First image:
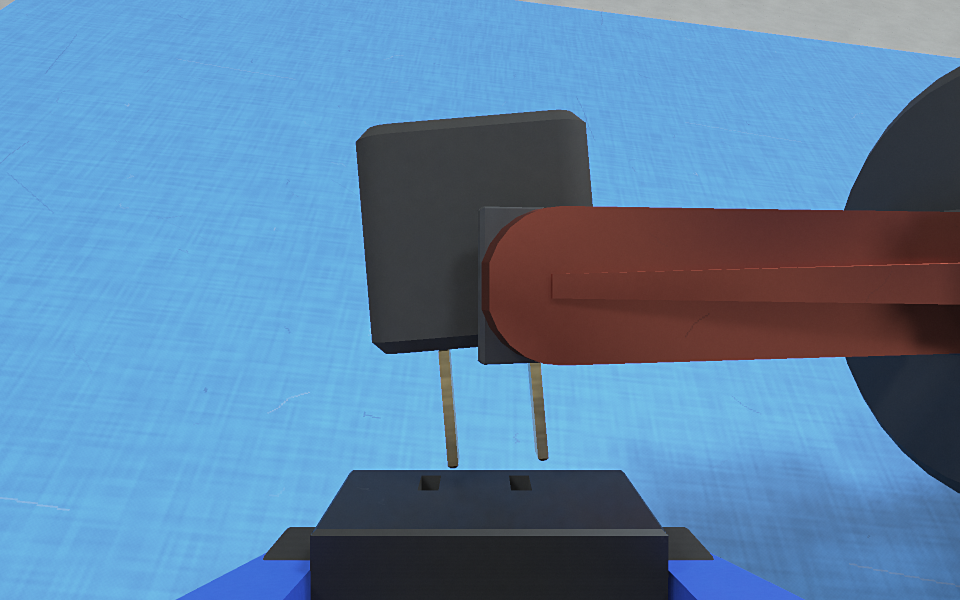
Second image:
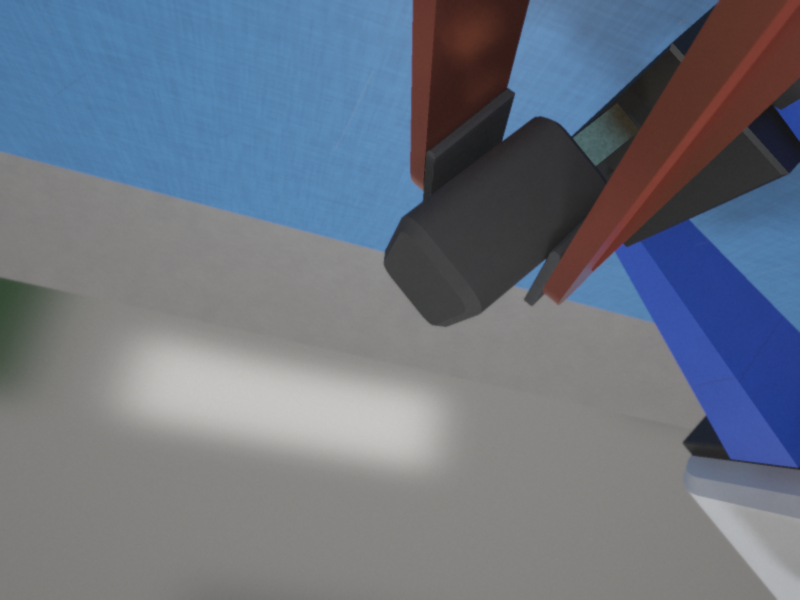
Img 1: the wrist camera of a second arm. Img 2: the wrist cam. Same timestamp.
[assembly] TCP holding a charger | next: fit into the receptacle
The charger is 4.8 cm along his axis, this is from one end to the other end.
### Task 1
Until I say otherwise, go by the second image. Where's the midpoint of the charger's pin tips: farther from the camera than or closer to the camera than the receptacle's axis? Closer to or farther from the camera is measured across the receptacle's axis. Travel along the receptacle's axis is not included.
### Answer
Closer
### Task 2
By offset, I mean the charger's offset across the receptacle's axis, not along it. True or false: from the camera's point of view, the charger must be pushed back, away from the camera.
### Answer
True
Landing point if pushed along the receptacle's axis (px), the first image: (497, 477)
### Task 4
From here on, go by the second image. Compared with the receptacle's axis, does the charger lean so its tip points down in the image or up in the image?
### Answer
Down
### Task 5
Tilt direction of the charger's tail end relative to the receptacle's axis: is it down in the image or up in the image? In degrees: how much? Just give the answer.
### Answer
Up, 3 degrees
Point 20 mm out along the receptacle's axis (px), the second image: (552, 205)
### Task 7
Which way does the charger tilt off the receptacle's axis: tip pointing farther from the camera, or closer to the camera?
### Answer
Closer
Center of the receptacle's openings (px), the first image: (474, 482)
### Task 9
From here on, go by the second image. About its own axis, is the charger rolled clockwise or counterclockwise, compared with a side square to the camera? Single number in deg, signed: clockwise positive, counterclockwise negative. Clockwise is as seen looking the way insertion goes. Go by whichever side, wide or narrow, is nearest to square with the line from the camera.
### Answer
-1
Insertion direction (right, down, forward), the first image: [0.00, 1.00, 0.04]
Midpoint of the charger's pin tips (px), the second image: (608, 133)
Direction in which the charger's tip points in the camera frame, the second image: [0.77, -0.61, 0.20]
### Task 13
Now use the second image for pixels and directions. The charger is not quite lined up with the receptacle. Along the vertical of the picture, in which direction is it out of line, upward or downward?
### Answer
Upward
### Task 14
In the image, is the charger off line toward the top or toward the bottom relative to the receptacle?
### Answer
Toward the top
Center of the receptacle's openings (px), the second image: (615, 146)
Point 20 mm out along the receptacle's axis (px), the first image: (474, 340)
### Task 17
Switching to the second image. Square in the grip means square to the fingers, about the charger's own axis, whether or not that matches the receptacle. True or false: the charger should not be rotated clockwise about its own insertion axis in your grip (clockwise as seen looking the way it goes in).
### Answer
True
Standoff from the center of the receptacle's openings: 2 mm
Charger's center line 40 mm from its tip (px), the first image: (474, 184)
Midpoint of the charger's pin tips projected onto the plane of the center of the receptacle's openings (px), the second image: (616, 126)
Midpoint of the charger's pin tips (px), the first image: (497, 460)
